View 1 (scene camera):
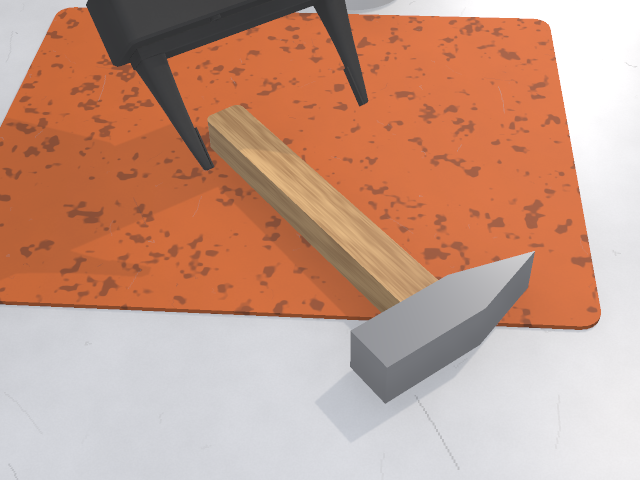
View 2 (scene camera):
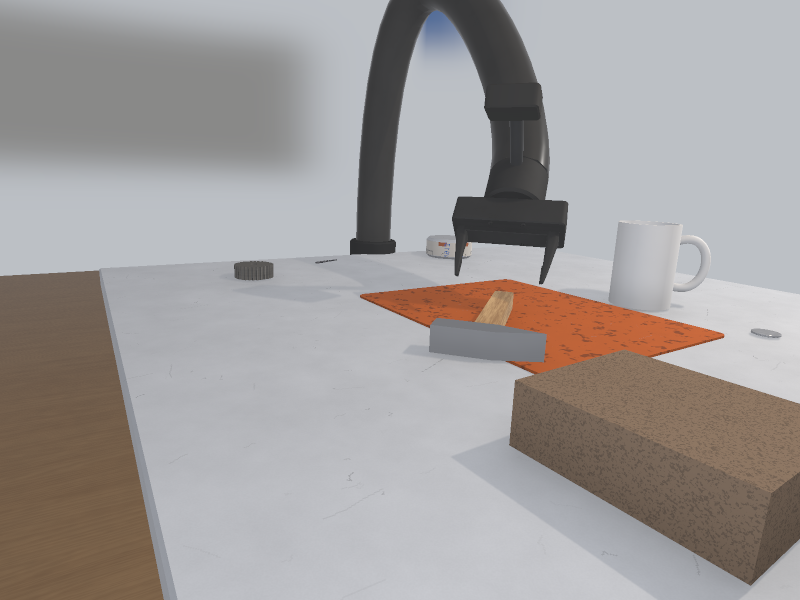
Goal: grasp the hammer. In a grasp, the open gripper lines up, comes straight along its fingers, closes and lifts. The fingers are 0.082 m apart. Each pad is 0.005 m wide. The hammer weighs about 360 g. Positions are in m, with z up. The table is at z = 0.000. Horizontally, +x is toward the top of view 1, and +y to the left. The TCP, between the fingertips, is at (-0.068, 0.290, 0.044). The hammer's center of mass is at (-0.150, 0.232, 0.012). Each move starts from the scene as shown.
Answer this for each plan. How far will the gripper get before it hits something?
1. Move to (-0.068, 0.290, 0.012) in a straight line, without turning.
All the way
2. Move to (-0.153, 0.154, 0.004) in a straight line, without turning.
About 0.104 m
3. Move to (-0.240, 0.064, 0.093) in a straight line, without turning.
All the way
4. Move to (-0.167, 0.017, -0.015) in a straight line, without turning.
About 0.127 m
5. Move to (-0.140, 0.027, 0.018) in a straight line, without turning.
About 0.230 m
